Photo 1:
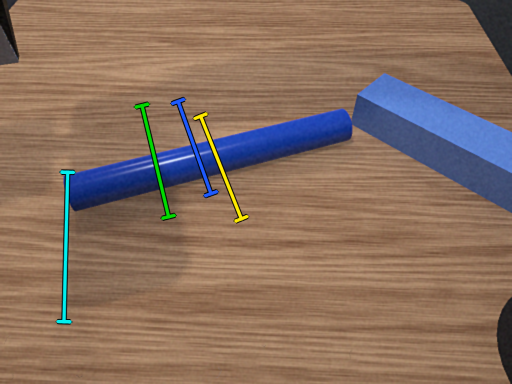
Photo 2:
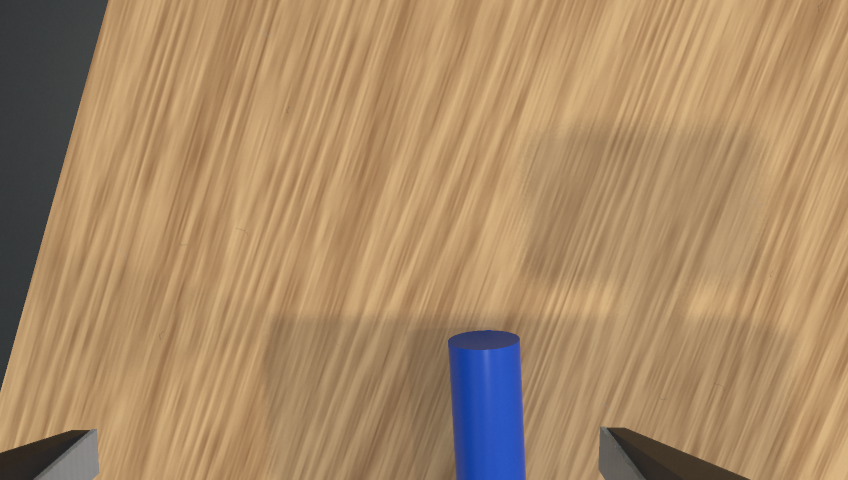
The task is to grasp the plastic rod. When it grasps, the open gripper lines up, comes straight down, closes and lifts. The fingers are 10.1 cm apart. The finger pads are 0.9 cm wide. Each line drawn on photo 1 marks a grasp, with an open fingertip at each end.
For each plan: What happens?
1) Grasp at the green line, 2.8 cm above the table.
The fingers miss it, and close on air.
